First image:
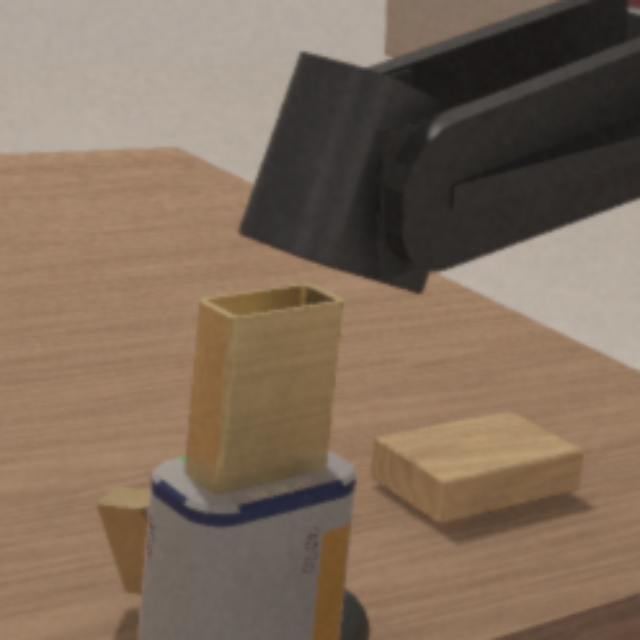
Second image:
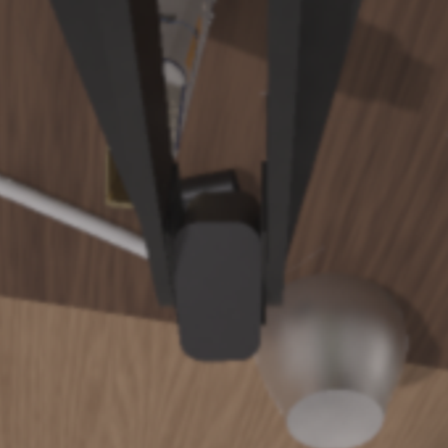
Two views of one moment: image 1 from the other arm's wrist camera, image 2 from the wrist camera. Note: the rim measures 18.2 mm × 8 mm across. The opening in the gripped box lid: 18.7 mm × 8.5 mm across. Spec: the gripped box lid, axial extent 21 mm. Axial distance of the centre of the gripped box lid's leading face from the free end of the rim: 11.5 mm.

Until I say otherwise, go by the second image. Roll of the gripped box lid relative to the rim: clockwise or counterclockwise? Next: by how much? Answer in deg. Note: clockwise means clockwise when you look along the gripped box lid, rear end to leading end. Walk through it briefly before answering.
Across its leading end, its midline runs from (189, 252) to (261, 252)
Matched to the rim, that would run from (189, 247) to (260, 257)
So it's rolled about 9° counterclockwise
=> counterclockwise, 9°
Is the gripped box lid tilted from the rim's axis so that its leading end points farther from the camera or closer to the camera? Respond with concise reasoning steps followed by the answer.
If it were straight, the gripped box lid would be seen about 38° from end-on
It's seen about 19° from end-on
Its rear end leans 38 - 19 = 19° closer to the camera, so its leading end points farther from the camera
=> farther
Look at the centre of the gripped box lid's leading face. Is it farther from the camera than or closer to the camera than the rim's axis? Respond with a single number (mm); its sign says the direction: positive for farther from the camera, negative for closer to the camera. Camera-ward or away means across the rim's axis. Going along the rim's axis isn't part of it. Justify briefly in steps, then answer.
The second image: leading end at (225, 252), rim at (126, 168)
The first image: leading end at (331, 264), rim at (272, 300)
Let g be the gap along the axis, d the offset away from the second image's camera, and s the offset to the right in the second image
s ≈ 21.2 mm
In the second image it looks 9.1 mm out along the axis: 0.54 g + 0.83 d - 0.12 s = 9.1
In the first image it looks 4.4 mm out along the axis: 0.95 g - 0.17 d - 0.26 s = 4.4
Solving: g = 11.6 mm, d = 6.5 mm
=> 6.5
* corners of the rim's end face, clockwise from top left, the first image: (195, 299), (309, 282), (347, 300), (231, 318)
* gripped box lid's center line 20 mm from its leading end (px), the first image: (389, 96)
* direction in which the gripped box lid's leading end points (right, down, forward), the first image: [-0.33, 0.94, -0.12]
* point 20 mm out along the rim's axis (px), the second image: (106, 230)
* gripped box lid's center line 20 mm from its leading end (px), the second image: (218, 292)
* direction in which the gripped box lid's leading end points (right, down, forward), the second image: [0.00, -0.50, 0.87]
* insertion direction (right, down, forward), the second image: [0.02, -0.76, 0.65]
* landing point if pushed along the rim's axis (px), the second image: (228, 216)
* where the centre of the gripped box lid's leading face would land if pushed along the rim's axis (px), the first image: (321, 363)
